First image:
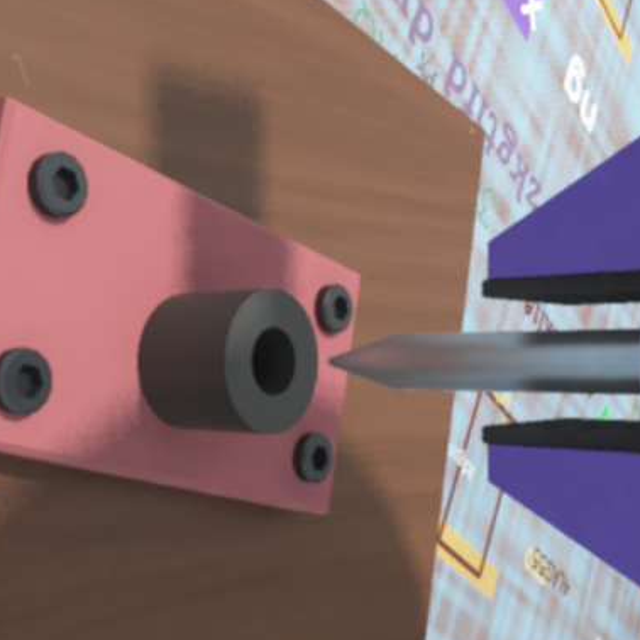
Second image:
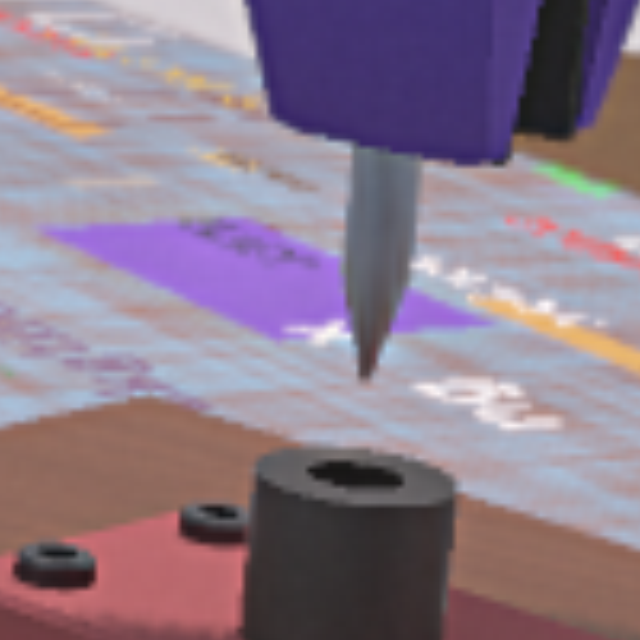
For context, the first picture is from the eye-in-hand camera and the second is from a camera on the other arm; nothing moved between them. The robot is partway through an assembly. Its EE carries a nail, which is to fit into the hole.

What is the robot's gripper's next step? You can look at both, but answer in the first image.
It's lined up and straight, so push it straight in.

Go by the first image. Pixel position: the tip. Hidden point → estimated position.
(330, 361)

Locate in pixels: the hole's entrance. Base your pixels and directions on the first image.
(274, 361)

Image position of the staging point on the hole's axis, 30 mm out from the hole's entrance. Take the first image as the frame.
(620, 362)

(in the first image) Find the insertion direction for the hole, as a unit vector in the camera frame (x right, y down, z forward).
[-0.75, 0.00, 0.67]

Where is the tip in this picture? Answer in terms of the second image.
(365, 379)

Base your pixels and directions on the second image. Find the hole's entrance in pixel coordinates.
(356, 475)

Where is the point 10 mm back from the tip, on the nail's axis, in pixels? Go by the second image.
(381, 218)

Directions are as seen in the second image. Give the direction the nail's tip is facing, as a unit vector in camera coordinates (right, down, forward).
[-0.09, 0.99, 0.12]

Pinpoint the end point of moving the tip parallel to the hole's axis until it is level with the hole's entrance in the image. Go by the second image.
(355, 475)

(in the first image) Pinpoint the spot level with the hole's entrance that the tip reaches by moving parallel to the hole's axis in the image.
(273, 361)
